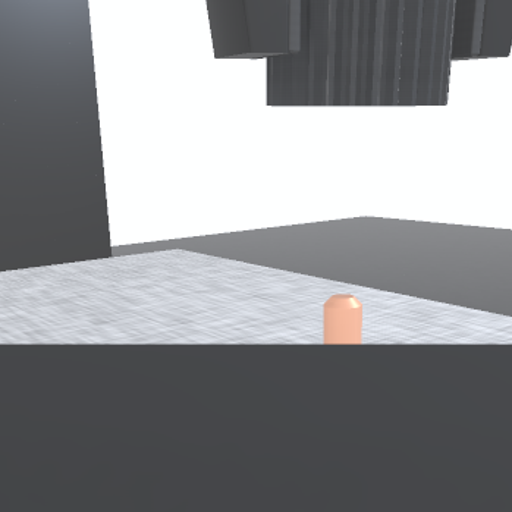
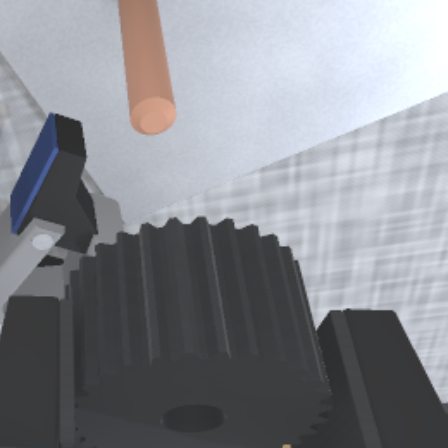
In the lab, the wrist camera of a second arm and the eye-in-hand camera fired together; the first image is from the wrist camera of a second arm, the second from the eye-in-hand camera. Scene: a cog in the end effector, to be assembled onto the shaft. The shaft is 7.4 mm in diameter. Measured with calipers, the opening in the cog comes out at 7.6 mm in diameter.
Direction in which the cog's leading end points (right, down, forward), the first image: [0.00, 0.93, 0.36]
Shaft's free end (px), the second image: (153, 122)
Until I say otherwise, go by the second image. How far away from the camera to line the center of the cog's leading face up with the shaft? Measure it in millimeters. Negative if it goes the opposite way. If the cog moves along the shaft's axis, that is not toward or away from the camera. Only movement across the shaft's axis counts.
-2.7
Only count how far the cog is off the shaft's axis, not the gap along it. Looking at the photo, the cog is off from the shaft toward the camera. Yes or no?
No
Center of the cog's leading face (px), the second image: (178, 293)
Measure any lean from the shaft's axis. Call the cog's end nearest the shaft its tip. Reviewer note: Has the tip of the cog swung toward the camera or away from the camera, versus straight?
The tip has swung 4° toward the camera.
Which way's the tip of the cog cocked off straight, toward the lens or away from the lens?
Toward
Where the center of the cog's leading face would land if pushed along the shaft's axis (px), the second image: (156, 135)
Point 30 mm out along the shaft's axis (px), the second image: (172, 257)
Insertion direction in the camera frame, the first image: [0.03, 0.95, 0.30]
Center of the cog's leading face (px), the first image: (355, 105)
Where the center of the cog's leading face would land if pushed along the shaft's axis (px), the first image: (353, 298)
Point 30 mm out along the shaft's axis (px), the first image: (344, 130)
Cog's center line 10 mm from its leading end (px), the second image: (185, 356)
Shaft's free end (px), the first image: (342, 296)
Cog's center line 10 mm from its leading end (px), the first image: (358, 41)
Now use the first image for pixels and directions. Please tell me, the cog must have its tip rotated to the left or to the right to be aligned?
To the right.
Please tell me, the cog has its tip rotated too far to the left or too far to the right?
Too far to the left.
